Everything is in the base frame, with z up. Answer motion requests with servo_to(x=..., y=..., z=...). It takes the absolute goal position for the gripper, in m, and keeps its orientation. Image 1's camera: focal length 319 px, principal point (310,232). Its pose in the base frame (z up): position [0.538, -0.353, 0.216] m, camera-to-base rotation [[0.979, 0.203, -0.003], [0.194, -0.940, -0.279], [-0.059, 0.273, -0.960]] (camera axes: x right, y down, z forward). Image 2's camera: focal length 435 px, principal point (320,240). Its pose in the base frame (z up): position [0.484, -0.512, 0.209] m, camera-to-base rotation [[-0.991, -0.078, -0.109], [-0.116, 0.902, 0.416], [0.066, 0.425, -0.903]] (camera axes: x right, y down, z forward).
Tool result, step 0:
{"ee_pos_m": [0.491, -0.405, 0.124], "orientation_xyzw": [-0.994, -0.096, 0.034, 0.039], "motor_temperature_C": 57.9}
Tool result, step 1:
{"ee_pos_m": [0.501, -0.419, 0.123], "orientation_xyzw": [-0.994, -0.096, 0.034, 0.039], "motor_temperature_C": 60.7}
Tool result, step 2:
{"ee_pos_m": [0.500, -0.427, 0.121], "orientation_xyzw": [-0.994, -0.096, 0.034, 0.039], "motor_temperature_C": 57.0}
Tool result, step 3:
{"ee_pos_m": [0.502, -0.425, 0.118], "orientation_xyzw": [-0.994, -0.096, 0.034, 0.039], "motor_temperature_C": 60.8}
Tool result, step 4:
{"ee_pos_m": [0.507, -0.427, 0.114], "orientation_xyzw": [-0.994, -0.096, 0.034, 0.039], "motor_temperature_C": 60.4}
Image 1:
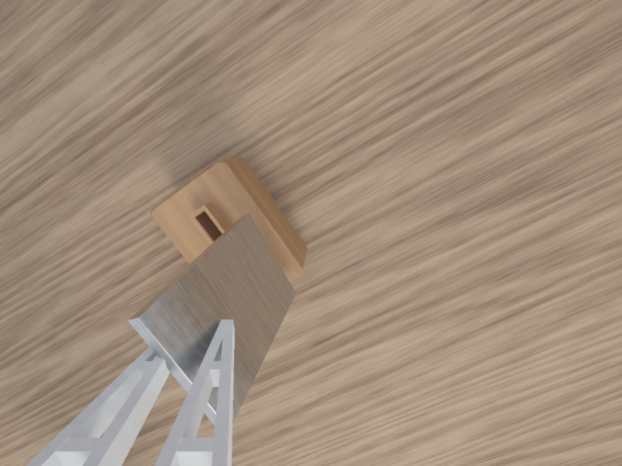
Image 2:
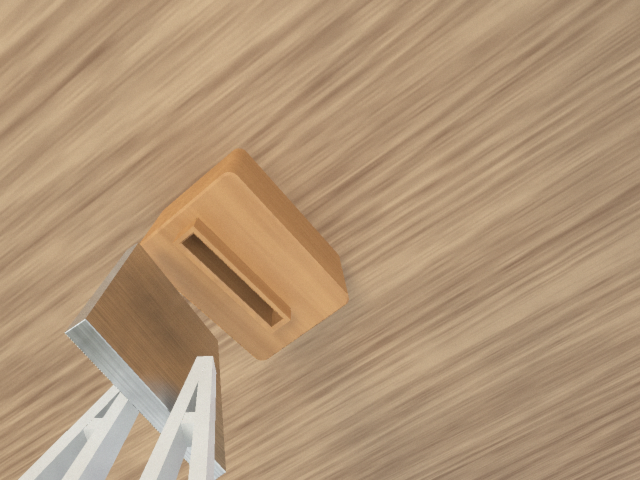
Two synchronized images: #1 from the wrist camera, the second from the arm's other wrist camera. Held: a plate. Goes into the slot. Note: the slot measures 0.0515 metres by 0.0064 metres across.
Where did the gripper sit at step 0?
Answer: [0.491, -0.405, 0.124]
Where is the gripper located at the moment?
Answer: [0.507, -0.427, 0.114]
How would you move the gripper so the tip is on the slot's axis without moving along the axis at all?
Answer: servo_to(x=0.485, y=-0.432, z=0.114)
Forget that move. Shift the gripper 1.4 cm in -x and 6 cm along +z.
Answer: servo_to(x=0.493, y=-0.427, z=0.174)
